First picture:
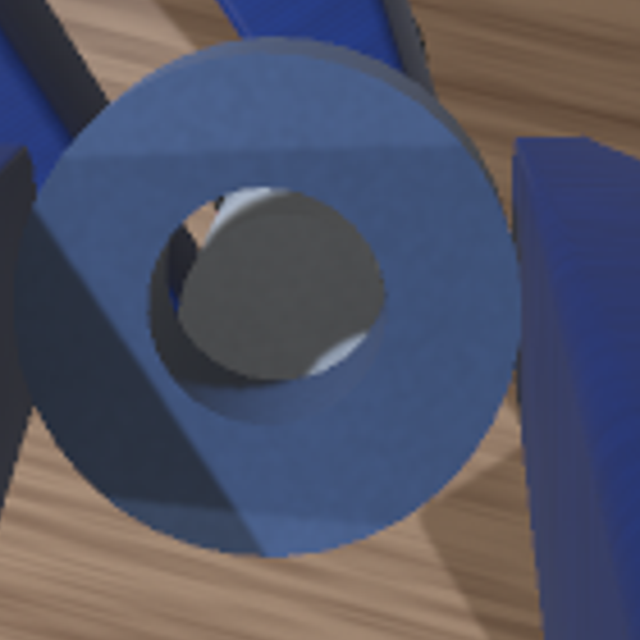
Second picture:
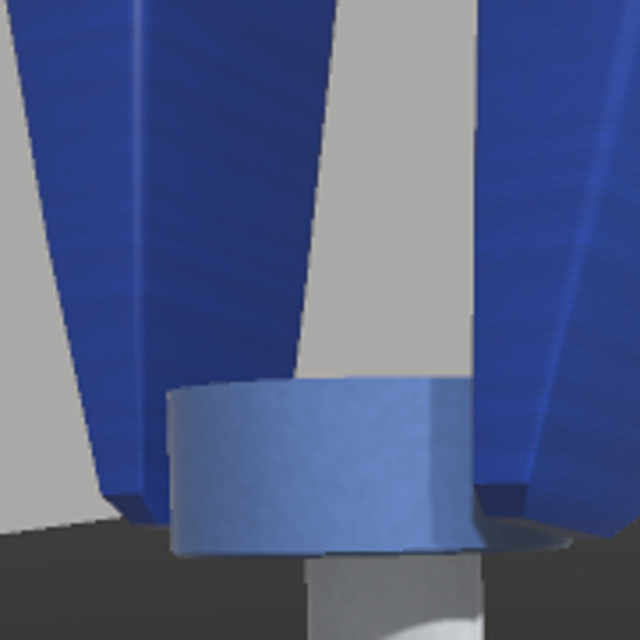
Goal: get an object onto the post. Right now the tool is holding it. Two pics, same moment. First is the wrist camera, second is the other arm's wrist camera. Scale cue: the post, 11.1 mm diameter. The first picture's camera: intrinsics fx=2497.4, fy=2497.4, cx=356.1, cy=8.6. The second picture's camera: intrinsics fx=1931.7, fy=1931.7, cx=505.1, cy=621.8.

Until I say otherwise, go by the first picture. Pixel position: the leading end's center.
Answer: x=277, y=271

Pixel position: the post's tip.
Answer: x=284, y=319

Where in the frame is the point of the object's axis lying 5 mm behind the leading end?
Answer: x=272, y=288

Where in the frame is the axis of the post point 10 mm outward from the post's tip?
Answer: x=274, y=359

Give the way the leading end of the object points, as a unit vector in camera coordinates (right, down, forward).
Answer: [0.02, -0.07, 1.00]

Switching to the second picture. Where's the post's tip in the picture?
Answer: x=393, y=552

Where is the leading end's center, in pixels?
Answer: x=373, y=551

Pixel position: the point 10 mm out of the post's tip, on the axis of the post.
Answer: x=389, y=393

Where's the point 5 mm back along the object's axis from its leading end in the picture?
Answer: x=371, y=470

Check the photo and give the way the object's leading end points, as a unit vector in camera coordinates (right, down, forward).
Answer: [0.02, 1.00, 0.06]

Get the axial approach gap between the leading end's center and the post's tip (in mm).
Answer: 0.2

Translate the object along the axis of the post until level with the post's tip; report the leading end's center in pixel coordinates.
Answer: x=373, y=554

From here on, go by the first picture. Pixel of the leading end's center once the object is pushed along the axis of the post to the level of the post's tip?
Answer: x=277, y=270

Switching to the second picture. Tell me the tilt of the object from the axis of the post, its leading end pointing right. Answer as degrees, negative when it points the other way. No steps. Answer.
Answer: 0

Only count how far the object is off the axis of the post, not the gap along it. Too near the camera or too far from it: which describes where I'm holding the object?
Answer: Too near the camera.

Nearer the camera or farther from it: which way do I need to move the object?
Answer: Farther from it.

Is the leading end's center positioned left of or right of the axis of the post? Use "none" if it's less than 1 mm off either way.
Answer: Left

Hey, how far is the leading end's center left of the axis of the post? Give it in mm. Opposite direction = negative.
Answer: +1.3

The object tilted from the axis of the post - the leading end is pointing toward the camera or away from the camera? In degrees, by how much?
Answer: 0 deg
